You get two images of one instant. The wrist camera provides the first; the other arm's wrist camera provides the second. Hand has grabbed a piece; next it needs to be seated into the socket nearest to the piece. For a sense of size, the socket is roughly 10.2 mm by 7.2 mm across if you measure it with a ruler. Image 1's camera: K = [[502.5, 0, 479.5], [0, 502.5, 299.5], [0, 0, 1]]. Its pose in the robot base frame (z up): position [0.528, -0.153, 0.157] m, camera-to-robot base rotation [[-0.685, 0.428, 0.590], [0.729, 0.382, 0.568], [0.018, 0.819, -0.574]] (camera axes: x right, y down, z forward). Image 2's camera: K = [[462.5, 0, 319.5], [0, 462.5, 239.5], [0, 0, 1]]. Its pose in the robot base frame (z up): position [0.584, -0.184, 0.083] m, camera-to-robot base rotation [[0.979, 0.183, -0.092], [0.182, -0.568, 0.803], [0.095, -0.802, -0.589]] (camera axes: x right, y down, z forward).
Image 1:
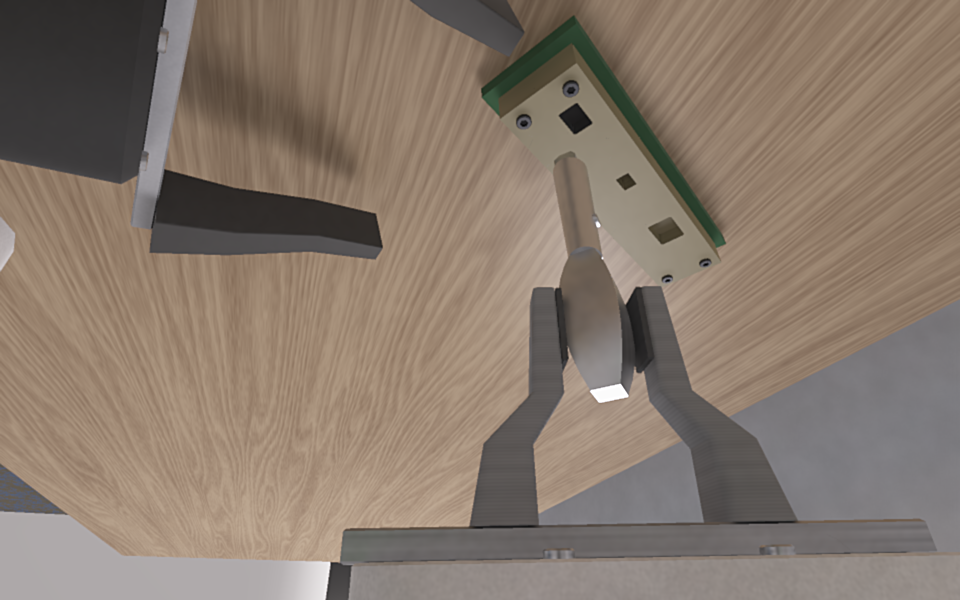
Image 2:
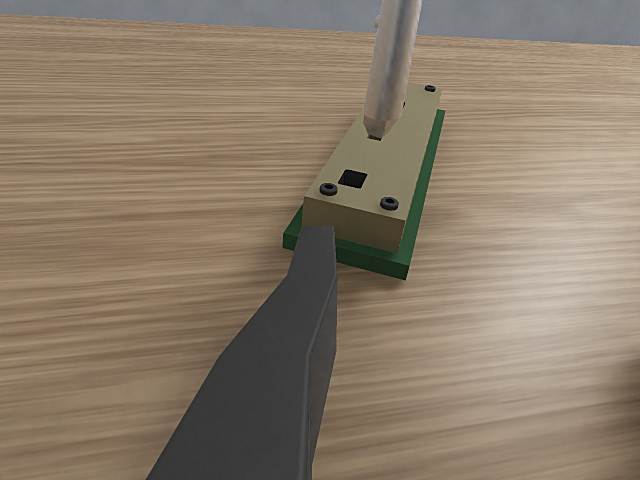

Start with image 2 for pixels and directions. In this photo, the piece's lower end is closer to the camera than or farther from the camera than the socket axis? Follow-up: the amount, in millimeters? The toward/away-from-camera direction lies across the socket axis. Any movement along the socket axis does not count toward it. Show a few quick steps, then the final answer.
Image 2: tip at (378, 132), socket at (352, 178)
Image 1: tip at (567, 160), socket at (575, 119)
Let g be the gap along the axis, d the offset away from image 2's camera, and s the offset to the right in image 2
s ≈ 5.2 mm
In image 2 it looks 13.6 mm out along the axis: 0.88 g + 0.47 d - 0.01 s = 13.6
In image 1 it looks -4.8 mm across the axis (right is positive): 0.5 d - 0.87 s = -4.8
Solving: g = 15.8 mm, d = -0.6 mm
So: Closer, 0.6 mm
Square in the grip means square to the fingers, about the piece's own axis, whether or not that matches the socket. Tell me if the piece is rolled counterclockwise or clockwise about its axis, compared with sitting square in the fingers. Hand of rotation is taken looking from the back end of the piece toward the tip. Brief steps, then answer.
Across its tip, its midline runs from (371, 130) to (385, 134)
Square in the fingers, that would run from (374, 129) to (383, 135)
So it's rolled about 28° counterclockwise
So: Counterclockwise
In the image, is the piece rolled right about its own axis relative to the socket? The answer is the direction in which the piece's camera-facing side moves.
No
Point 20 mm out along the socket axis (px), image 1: (584, 160)
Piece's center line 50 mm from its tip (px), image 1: (591, 290)
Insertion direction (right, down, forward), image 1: [-0.02, -0.82, 0.57]
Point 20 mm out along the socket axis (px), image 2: (362, 114)
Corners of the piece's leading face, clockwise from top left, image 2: (367, 134), (376, 127), (389, 131), (381, 138)
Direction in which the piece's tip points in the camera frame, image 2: [-0.09, 0.80, 0.59]
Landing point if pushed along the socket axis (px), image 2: (369, 182)
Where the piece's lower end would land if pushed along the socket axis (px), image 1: (562, 128)
